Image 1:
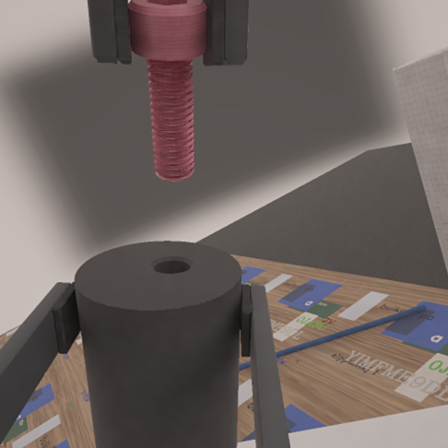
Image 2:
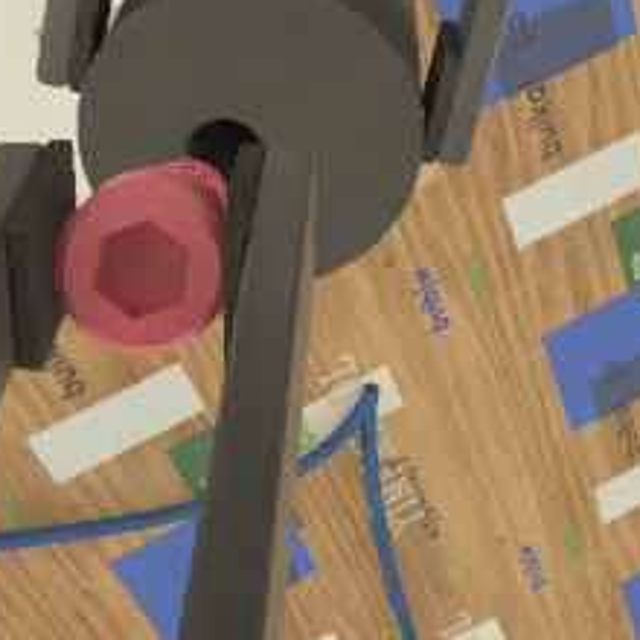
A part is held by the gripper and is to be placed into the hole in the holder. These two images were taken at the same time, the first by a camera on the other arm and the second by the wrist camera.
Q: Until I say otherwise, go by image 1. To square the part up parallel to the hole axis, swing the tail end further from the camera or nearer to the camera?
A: further
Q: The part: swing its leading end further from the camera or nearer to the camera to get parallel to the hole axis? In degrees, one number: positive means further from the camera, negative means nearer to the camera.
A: -19
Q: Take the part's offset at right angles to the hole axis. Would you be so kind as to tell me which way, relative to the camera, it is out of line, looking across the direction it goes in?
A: Toward the camera
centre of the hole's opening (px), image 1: (172, 264)
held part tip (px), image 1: (174, 171)
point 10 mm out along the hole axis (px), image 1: (170, 232)
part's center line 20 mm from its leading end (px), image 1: (171, 93)
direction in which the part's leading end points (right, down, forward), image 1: [-0.04, 0.75, 0.66]
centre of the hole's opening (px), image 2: (224, 158)
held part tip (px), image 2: (186, 200)
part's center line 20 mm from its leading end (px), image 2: (166, 231)
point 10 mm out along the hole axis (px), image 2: (215, 192)
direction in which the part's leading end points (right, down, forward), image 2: [-0.04, -0.04, 1.00]
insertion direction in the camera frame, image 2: [0.00, -0.36, 0.93]
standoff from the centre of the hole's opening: 29.4 mm
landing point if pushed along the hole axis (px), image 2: (215, 95)
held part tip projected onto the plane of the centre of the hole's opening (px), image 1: (177, 277)
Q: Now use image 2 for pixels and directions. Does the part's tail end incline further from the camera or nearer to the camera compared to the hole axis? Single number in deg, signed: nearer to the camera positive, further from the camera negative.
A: 19
